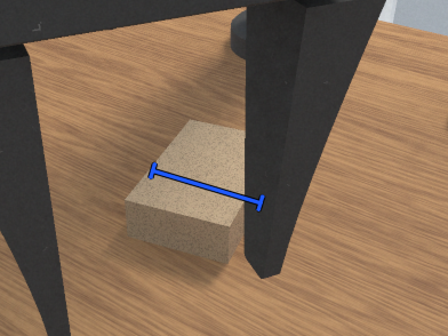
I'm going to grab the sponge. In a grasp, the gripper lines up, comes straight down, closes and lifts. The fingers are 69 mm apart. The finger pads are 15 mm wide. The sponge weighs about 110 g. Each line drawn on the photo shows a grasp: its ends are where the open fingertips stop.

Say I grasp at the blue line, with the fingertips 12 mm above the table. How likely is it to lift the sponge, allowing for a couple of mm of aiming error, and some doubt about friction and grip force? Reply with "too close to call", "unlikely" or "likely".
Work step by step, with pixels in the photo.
Open fingertips: (152, 170) and (260, 203)
Way in: clear.
The fingers overlap it by 13 mm from their tips.
Width at the pads: 59 mm
Once gripped, the pads press on it about 5° from head-on.
Weight: about 110 g
Center of mass: (207, 185), 1 mm horizontally from the middle of where it's gripped
The pads can hold that.
Answer: likely
